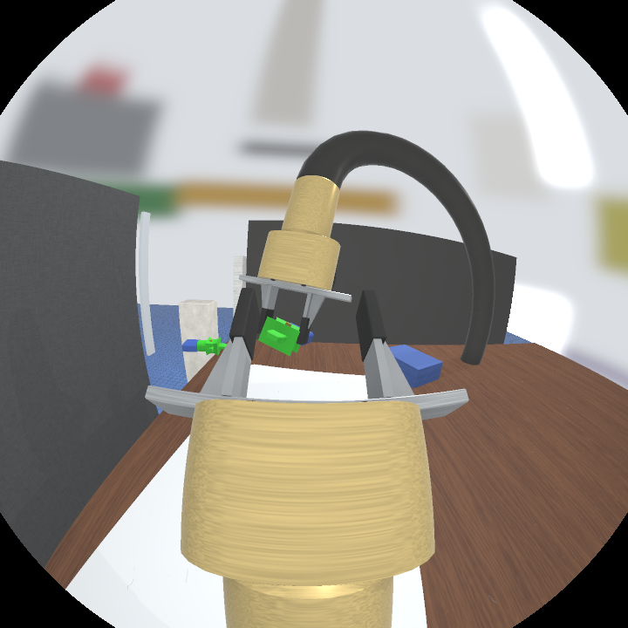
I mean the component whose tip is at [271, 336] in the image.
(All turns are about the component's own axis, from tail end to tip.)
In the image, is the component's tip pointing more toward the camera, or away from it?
Toward
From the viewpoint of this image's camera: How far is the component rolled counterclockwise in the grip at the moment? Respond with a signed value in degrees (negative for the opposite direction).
-11
